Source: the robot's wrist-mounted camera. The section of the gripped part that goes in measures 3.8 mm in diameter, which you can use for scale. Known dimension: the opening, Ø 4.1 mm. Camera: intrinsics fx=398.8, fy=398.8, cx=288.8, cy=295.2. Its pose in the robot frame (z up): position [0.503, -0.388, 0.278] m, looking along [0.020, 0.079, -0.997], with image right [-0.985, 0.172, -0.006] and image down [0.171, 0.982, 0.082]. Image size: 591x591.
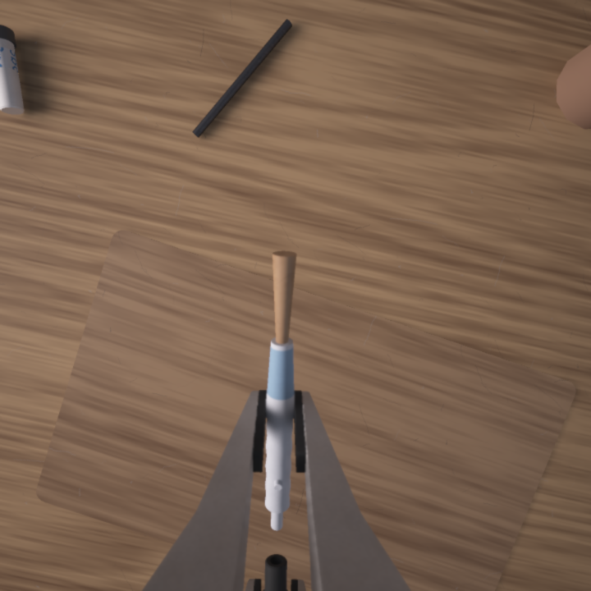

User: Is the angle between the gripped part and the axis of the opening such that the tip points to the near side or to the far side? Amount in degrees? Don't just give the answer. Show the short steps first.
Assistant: If it were straight, the gripped part would be seen about 60° from end-on
It's seen about 40° from end-on
Its rear end leans 60 - 40 = 20° to the near side, so its tip points to the far side
So: 20° to the far side
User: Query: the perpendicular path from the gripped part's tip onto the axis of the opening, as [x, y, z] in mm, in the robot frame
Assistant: [0.0, 0.0, -0.1]
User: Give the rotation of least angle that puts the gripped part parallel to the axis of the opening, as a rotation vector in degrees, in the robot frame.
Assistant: [19, -4, 1]
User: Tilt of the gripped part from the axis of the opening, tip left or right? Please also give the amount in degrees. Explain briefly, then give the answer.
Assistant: Tip at (276, 525)
50 mm back along its center line: (280, 391)
If it were straight, that would be at (279, 369)
The difference has a component of 1.1 px right
At about 3.35 px/mm, that's 1.1 / 3.35 = 0.3 mm
Its rear end leans asin(0.3 / 50) = 0° that way
So: 0°
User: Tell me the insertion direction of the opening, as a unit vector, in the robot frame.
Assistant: [0.19, 0.98, 0.08]
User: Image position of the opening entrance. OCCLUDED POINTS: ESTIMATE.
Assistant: (276, 560)
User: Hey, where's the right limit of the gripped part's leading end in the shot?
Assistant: (282, 525)
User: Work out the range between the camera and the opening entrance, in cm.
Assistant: 15.4 cm
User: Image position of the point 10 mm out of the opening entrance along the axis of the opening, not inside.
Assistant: (276, 529)
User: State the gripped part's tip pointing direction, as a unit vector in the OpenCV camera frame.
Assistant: [-0.03, 0.94, 0.34]
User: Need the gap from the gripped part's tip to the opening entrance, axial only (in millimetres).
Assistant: 11.3
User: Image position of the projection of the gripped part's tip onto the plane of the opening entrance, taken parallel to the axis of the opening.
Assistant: (276, 560)
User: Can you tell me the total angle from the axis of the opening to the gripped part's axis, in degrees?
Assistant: 19
